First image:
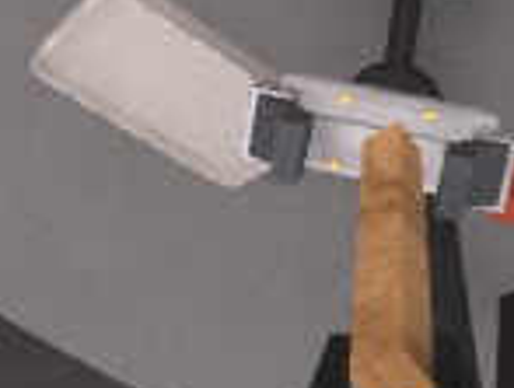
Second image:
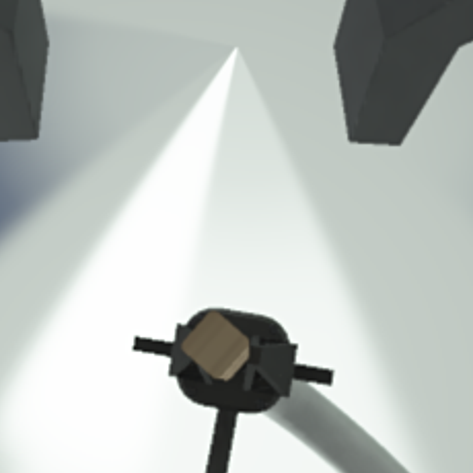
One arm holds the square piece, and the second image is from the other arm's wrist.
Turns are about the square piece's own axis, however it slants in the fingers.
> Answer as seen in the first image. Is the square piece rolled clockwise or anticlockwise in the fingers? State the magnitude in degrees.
anticlockwise, 32°
